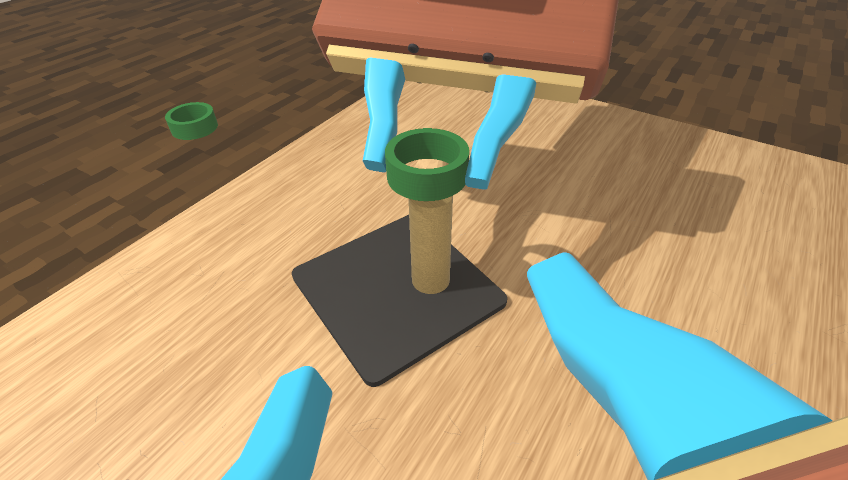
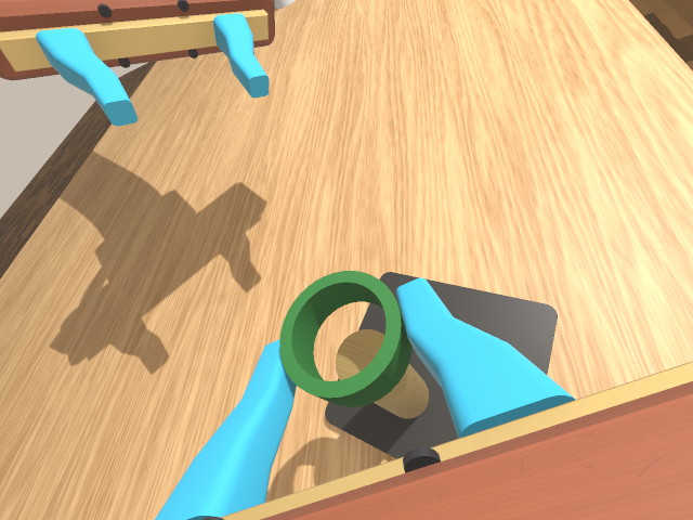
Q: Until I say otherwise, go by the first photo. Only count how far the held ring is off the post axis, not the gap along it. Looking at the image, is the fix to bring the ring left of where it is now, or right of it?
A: The fix is to bring it right.

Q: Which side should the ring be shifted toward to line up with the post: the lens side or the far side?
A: the far side
